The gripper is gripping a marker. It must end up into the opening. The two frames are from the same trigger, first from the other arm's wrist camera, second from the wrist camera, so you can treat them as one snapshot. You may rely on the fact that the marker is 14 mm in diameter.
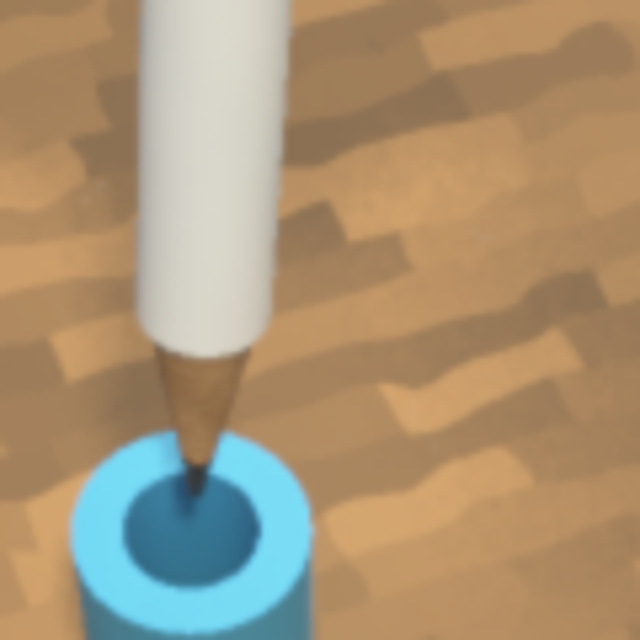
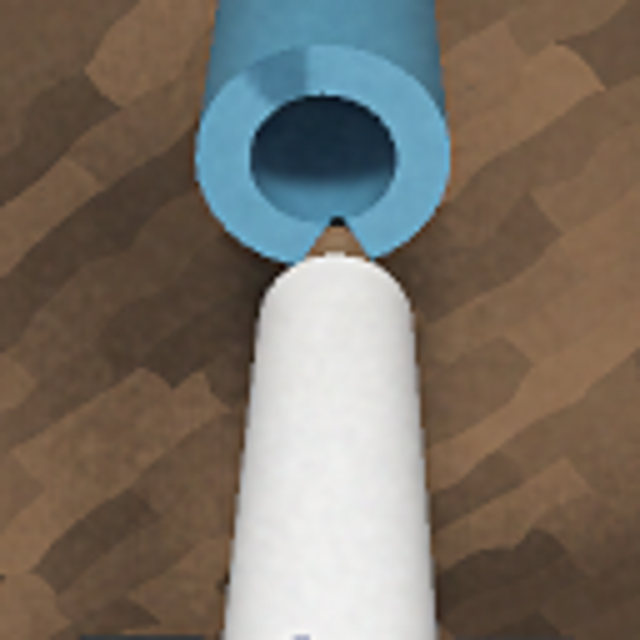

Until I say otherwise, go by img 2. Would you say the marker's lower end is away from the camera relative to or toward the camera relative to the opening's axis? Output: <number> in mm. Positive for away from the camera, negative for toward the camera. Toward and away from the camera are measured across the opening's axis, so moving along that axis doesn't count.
1.5
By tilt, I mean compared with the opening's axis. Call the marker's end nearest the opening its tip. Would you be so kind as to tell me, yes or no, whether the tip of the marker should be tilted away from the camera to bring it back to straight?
No
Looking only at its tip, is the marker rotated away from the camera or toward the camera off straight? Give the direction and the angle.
Away from the camera, 11°
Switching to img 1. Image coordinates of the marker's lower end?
(196, 493)
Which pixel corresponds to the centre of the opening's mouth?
(191, 529)
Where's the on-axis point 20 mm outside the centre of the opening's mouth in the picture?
(184, 430)
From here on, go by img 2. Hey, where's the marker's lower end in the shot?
(337, 222)
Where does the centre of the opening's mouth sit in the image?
(323, 160)
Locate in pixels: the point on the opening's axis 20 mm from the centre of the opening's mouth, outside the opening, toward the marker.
(321, 257)
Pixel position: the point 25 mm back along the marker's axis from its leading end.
(336, 316)
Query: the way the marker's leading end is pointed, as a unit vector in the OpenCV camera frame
[0.00, -0.53, 0.85]
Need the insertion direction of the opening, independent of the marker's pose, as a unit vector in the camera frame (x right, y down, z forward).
[-0.01, -0.68, 0.74]
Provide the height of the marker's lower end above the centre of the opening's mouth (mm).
10.6
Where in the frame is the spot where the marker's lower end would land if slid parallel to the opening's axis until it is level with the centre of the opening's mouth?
(337, 172)
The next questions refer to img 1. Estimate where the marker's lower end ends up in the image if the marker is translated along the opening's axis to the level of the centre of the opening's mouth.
(199, 544)
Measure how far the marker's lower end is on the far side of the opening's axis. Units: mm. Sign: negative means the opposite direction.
-2.0
